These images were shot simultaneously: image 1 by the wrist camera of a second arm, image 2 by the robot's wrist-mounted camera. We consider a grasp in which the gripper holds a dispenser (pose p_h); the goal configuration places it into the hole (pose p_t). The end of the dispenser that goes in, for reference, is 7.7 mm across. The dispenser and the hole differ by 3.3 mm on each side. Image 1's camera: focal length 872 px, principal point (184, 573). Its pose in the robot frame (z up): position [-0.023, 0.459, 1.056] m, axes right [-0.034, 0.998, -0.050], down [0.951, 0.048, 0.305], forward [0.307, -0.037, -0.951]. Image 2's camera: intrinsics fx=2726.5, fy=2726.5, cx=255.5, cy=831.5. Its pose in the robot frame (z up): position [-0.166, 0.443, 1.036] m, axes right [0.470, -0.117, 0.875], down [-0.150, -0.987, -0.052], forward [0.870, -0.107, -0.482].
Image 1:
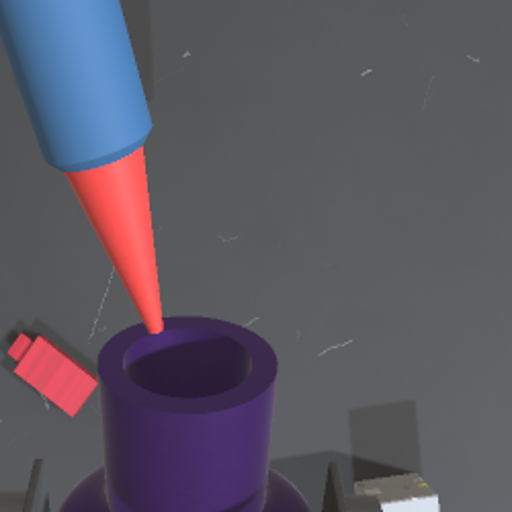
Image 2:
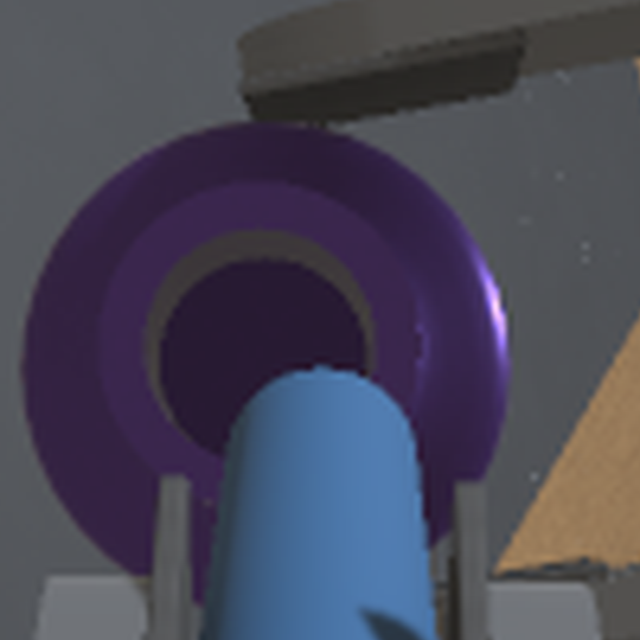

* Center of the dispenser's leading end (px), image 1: (156, 330)
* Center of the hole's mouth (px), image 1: (187, 361)
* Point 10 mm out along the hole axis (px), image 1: (188, 275)
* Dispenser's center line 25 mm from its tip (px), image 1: (73, 63)
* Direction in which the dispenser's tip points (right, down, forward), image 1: [0.26, 0.72, 0.64]
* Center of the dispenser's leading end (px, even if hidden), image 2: (322, 385)
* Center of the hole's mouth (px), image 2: (259, 346)
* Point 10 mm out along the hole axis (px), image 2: (257, 335)
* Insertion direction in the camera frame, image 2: [0.02, -0.11, 0.99]
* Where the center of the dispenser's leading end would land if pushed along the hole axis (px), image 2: (322, 390)
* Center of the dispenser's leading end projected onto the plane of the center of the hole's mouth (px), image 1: (156, 377)

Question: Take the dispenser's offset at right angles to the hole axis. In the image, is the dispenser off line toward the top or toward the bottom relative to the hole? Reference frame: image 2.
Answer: Toward the bottom

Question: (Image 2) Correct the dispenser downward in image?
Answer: No

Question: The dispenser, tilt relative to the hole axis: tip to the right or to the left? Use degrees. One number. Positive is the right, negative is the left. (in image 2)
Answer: +1

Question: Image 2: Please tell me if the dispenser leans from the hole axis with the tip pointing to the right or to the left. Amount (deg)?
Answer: Right, 1 degree

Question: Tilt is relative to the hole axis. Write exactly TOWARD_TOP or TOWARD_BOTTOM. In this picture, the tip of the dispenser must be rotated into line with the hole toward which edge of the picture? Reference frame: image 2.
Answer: TOWARD_BOTTOM

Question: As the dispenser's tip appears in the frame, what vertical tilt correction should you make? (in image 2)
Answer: Tip tilted down

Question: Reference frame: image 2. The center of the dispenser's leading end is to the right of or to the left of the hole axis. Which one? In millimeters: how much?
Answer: Right, 3.9 mm

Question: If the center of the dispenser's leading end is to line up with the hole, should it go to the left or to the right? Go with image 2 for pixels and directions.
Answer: Left
